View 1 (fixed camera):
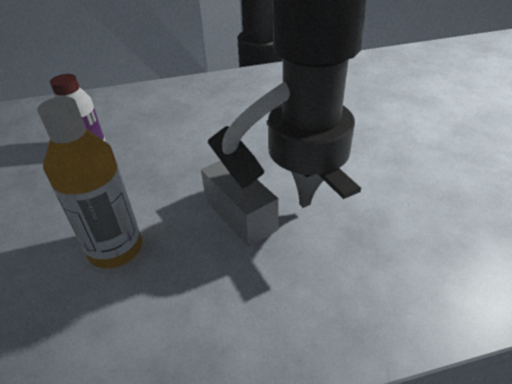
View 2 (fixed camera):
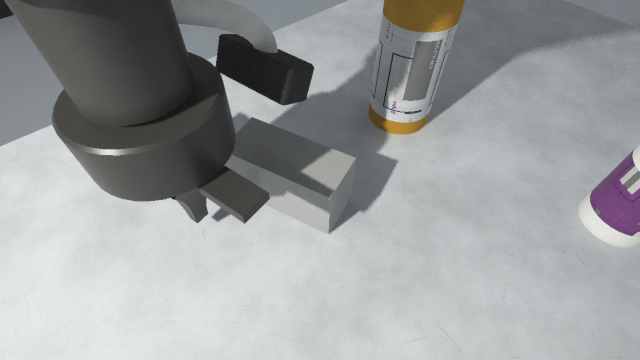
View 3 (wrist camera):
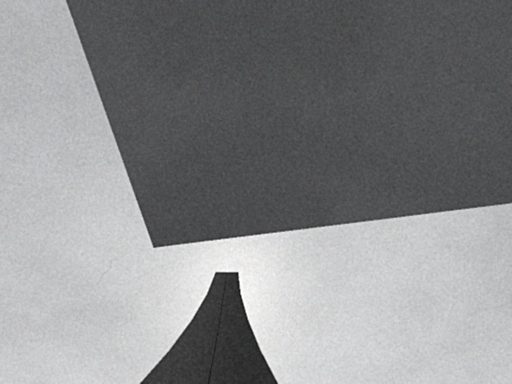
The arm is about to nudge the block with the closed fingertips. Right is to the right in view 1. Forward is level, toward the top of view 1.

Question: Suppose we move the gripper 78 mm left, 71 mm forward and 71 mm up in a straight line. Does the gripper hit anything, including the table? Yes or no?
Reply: No
